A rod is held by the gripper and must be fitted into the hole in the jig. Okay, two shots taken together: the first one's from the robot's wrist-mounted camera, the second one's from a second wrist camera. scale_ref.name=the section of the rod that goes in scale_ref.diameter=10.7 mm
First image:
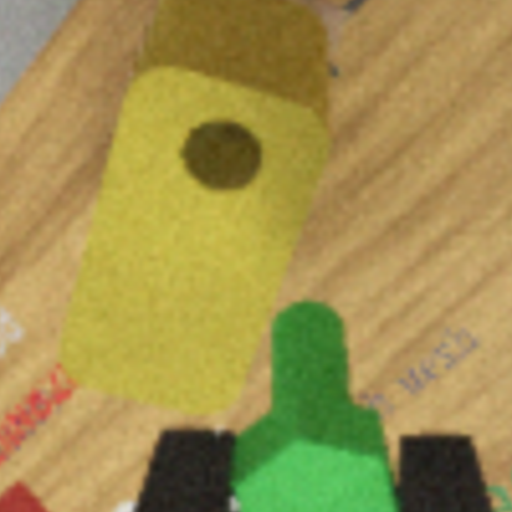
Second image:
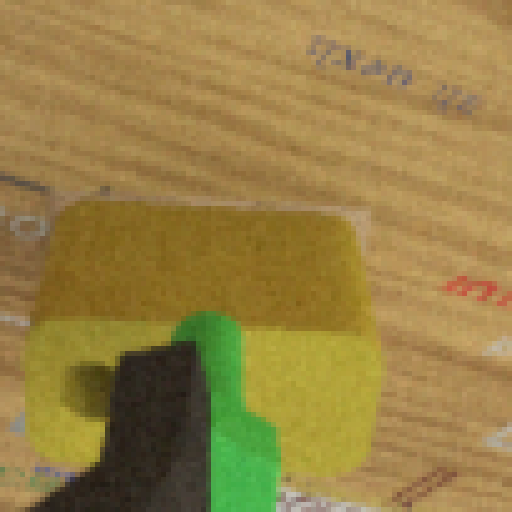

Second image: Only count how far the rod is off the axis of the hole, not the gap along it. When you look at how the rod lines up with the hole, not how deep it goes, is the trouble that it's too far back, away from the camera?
No

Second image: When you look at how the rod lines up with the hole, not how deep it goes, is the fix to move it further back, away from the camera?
Yes

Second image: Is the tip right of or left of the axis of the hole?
Right
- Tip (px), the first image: [307, 331]
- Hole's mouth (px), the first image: [221, 156]
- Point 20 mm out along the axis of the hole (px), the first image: [210, 228]
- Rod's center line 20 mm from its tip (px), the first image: [312, 422]
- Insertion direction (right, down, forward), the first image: [-0.01, -0.52, 0.86]
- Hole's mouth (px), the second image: [93, 392]
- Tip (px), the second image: [207, 342]
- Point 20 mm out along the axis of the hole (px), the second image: [80, 476]
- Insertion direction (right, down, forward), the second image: [0.00, -0.51, 0.86]
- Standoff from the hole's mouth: 1.1 cm
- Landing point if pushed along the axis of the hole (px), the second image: [208, 302]
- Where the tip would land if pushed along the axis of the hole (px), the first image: [308, 289]

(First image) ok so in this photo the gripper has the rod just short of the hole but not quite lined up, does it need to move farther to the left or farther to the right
farther to the left

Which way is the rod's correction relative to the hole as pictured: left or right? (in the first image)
Left
